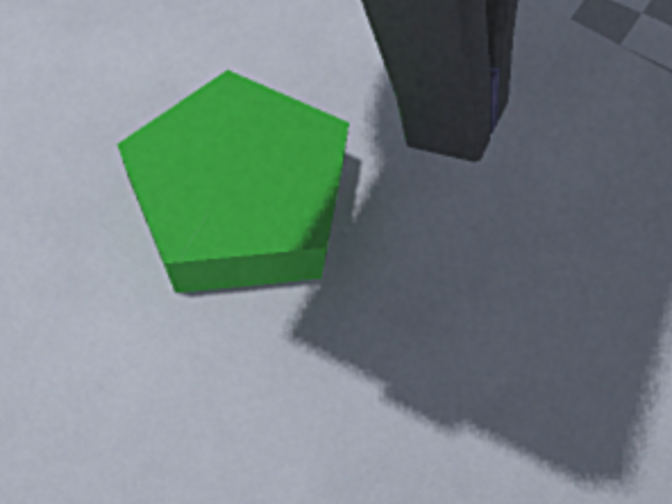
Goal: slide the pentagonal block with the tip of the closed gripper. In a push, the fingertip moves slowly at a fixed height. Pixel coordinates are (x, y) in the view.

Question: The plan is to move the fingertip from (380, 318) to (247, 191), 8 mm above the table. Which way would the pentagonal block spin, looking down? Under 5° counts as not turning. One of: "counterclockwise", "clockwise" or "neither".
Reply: neither
